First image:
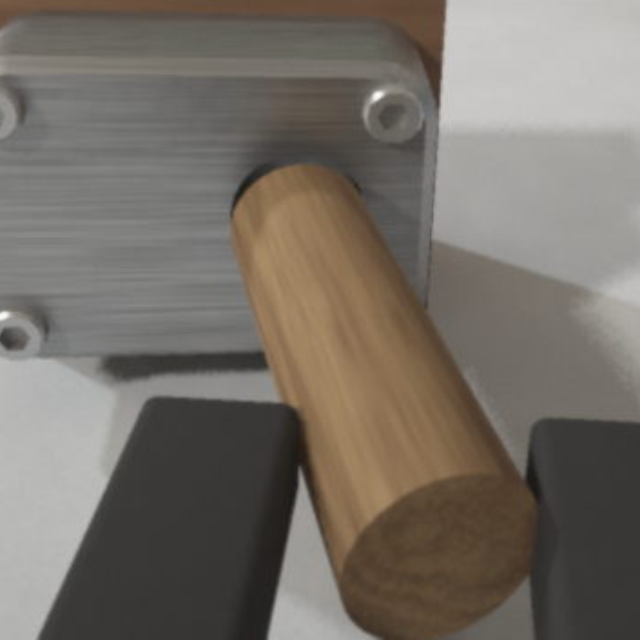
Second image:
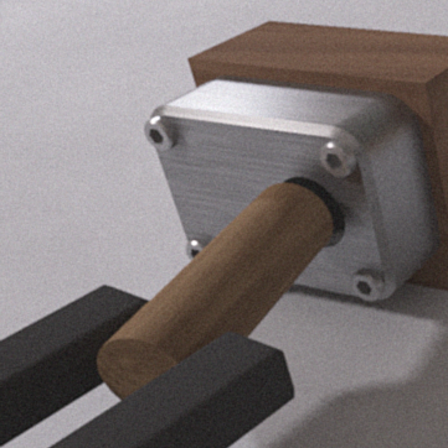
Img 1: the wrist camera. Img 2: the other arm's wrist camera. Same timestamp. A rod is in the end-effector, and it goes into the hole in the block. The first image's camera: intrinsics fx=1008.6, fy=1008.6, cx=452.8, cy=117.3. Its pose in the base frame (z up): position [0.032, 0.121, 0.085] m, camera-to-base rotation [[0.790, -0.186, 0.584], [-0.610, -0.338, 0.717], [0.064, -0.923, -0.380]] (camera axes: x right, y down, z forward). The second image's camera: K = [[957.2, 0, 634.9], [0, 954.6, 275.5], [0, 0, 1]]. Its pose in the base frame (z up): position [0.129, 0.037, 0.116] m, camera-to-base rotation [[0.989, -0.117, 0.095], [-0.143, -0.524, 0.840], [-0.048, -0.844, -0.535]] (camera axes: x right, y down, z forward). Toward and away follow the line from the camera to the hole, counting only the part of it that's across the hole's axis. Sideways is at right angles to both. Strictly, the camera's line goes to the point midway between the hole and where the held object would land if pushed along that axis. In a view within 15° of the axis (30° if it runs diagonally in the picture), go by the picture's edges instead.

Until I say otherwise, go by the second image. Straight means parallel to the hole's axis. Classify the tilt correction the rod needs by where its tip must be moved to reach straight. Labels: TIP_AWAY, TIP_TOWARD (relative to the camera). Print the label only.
TIP_TOWARD
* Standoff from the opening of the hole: 4 mm
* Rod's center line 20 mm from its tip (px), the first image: (341, 324)
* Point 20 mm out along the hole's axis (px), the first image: (299, 311)
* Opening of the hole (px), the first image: (299, 216)
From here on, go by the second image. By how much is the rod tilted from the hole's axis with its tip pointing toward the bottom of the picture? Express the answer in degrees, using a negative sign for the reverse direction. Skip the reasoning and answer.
-7
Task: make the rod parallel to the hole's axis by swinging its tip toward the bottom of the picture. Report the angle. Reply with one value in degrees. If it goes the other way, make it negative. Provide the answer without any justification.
7
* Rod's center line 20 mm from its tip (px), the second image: (243, 273)
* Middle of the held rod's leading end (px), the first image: (298, 225)
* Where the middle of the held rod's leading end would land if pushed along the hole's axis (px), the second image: (309, 207)
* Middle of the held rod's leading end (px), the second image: (295, 217)
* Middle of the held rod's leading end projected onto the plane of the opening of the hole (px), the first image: (298, 207)
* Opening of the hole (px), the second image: (311, 212)
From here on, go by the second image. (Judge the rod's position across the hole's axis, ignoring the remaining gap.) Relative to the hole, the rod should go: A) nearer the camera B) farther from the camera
B
